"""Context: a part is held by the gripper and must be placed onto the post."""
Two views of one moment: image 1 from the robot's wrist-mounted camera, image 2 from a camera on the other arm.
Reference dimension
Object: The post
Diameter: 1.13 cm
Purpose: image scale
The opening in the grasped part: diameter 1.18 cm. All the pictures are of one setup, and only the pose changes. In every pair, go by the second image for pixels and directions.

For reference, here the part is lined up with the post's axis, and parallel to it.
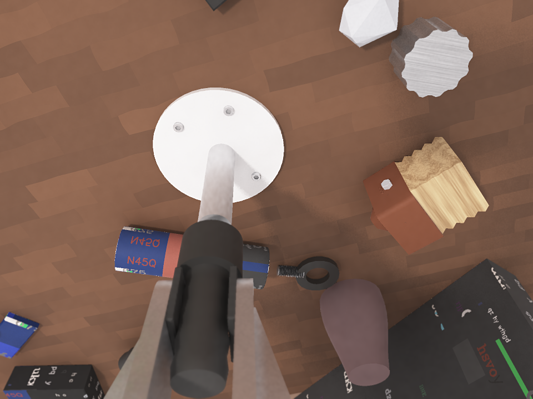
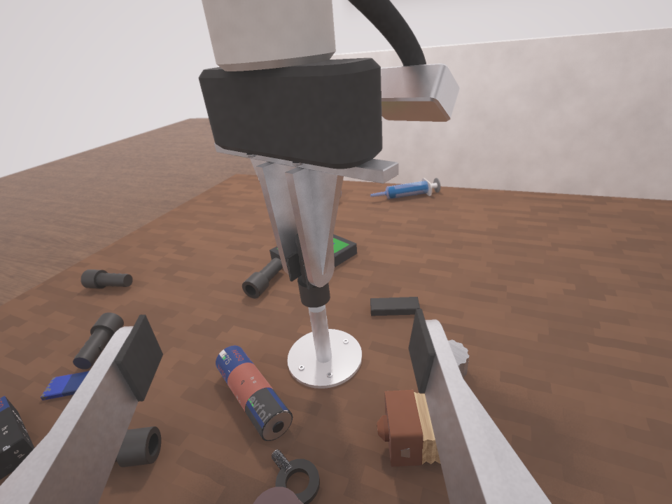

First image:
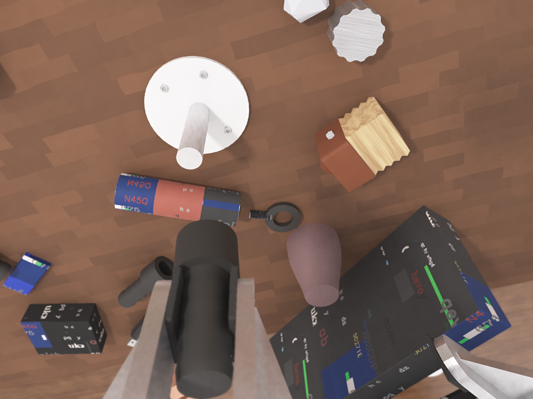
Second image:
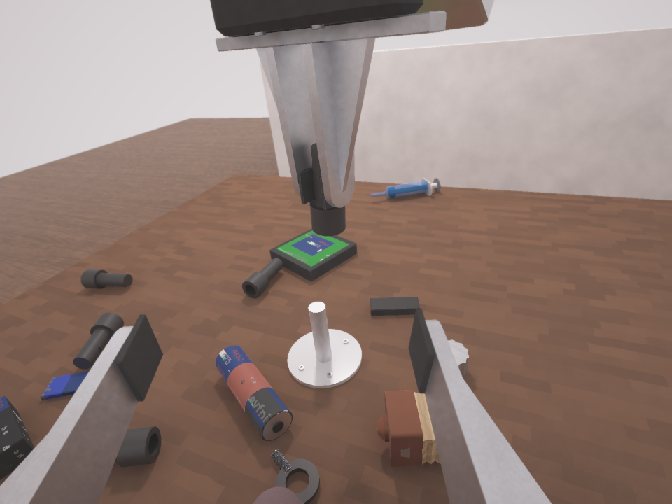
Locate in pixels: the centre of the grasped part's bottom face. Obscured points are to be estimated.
[328, 227]
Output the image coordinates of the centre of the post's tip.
[316, 307]
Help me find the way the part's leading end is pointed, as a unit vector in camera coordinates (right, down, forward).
[0.04, 0.83, 0.55]
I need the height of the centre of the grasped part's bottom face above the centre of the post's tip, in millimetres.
59.8 mm

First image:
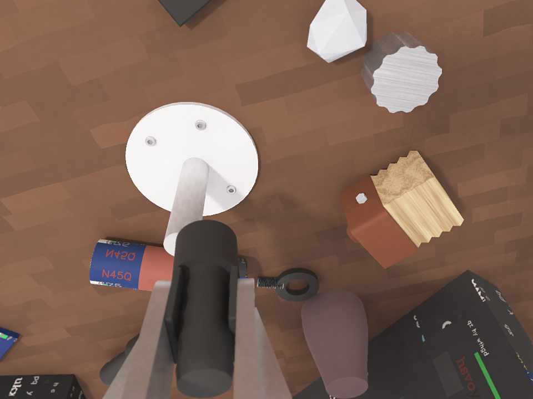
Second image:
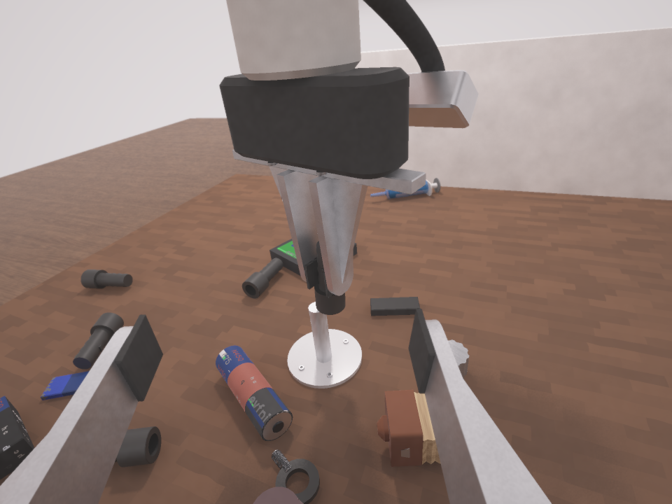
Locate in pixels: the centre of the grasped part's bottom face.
[330, 305]
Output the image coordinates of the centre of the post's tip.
[316, 307]
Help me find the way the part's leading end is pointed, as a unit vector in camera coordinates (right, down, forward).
[0.03, 0.83, 0.55]
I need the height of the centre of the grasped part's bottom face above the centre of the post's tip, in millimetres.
3.1 mm

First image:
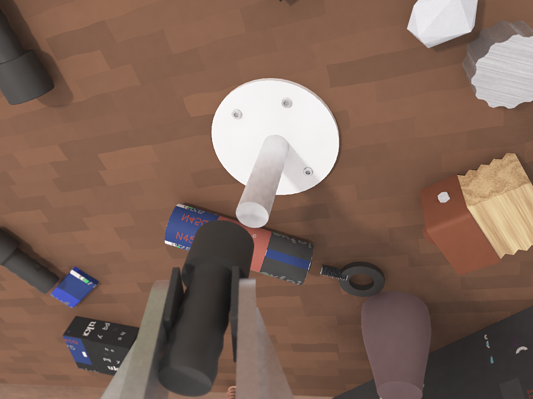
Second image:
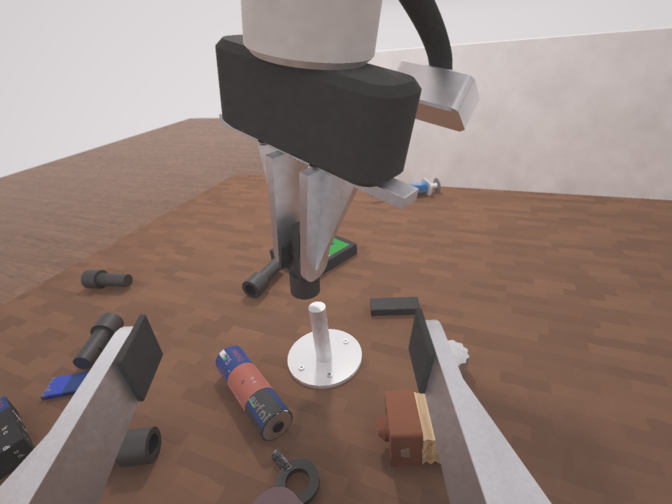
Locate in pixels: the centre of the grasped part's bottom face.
[305, 290]
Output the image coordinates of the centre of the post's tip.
[316, 307]
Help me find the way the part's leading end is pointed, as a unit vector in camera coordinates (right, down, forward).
[0.00, 0.84, 0.54]
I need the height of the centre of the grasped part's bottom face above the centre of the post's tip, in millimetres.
12.7 mm

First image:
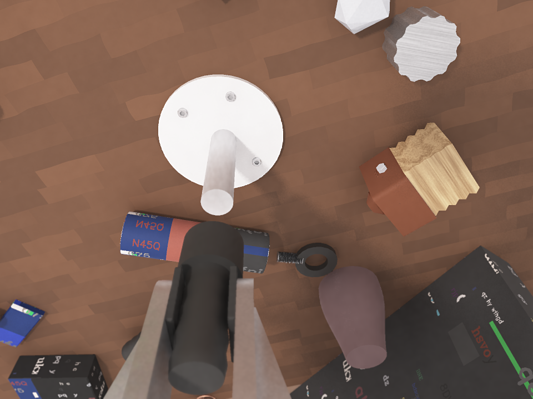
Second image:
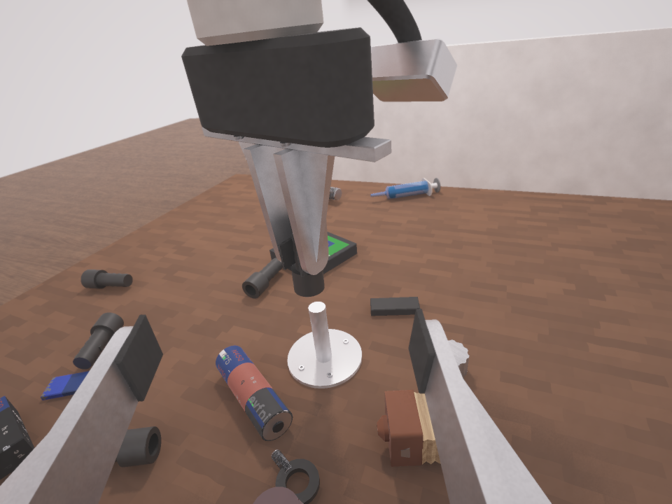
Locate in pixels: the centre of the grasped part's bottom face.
[309, 288]
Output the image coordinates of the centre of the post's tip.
[316, 307]
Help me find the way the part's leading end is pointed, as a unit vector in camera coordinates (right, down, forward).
[0.07, 0.88, 0.48]
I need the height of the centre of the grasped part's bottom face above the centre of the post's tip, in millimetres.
17.8 mm

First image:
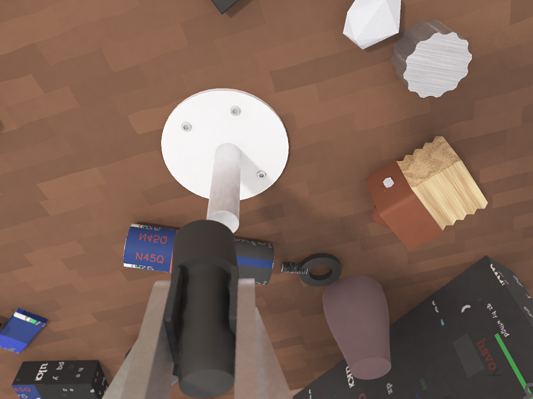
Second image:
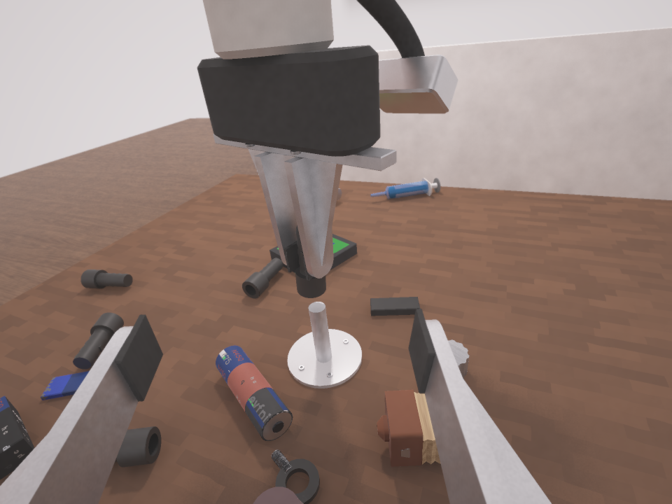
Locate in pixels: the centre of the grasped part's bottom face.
[311, 288]
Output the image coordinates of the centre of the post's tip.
[316, 307]
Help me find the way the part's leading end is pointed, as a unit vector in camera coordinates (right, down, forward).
[0.02, 0.82, 0.57]
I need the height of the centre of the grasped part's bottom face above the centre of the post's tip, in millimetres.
11.7 mm
